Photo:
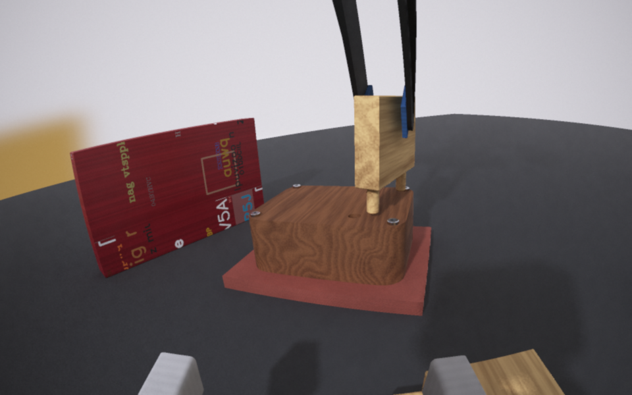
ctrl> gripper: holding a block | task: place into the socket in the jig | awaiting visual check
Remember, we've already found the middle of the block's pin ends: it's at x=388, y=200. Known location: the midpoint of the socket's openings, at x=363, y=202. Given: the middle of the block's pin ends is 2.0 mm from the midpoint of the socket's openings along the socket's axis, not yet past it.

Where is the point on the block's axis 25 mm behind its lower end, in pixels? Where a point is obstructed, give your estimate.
x=389, y=152

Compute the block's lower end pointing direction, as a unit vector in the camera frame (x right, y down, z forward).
[0.04, 0.95, 0.30]

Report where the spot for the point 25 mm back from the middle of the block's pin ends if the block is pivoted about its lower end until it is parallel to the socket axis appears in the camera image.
x=386, y=152

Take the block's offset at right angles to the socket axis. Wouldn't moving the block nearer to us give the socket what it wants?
No

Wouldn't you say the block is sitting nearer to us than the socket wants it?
Yes

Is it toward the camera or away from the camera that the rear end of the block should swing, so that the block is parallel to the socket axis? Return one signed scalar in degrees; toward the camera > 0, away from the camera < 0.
-1

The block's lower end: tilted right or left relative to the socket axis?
left

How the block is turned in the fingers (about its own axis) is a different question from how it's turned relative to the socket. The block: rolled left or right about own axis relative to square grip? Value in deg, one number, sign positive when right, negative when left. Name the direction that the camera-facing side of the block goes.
-12

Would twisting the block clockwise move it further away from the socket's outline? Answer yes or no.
Yes

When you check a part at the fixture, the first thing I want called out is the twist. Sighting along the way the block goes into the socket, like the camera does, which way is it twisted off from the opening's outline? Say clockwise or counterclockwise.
clockwise

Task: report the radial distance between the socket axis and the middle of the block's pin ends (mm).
13.1
